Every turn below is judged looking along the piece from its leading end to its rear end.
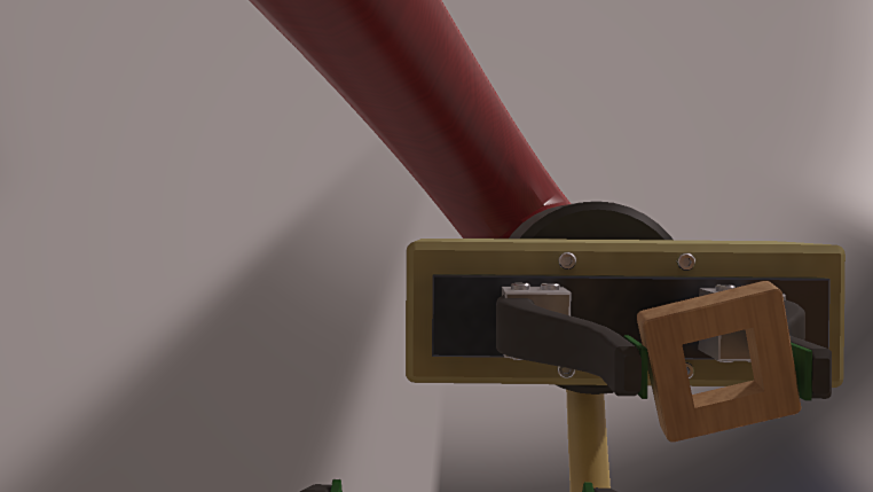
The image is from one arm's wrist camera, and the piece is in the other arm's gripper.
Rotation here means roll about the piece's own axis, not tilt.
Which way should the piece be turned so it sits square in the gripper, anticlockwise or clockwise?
clockwise
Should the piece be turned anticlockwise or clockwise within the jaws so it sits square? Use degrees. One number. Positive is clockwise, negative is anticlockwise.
15
